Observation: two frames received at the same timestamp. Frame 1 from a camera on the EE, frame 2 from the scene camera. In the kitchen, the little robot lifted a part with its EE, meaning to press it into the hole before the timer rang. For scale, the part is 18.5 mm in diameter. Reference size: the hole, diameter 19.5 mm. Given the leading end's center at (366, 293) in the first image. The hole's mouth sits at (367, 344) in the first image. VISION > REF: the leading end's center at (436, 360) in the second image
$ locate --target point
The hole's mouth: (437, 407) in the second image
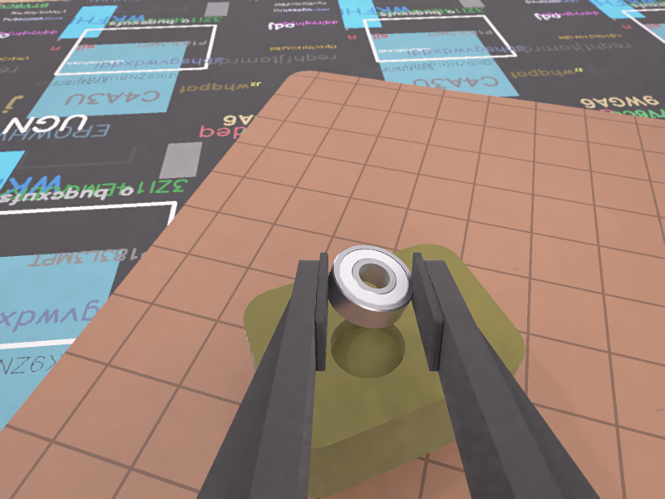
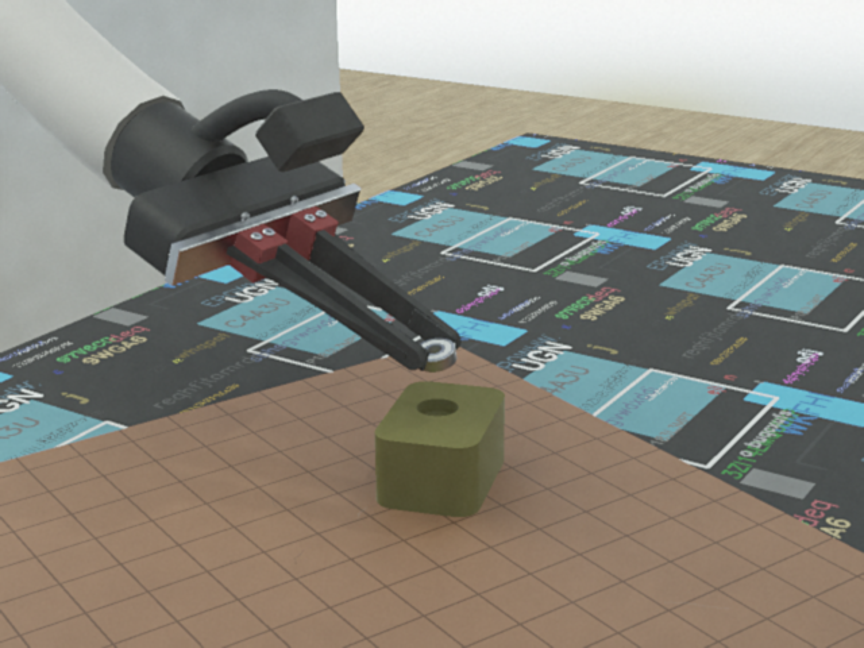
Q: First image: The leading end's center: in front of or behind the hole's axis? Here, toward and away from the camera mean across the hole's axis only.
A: in front
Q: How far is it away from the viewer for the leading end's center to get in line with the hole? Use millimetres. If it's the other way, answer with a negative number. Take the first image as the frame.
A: 1.4
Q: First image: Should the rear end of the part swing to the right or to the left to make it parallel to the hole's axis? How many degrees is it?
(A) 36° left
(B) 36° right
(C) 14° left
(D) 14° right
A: C
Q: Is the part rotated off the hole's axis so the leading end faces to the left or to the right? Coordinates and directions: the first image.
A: left
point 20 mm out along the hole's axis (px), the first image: (371, 296)
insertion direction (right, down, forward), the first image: [0.00, 0.70, 0.72]
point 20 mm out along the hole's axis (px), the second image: (437, 367)
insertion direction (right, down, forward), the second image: [0.01, 0.93, 0.36]
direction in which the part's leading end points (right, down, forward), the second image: [0.16, 0.83, 0.53]
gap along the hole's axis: 22.5 mm
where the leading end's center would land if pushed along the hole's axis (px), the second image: (437, 405)
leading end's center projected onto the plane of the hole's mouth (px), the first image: (362, 348)
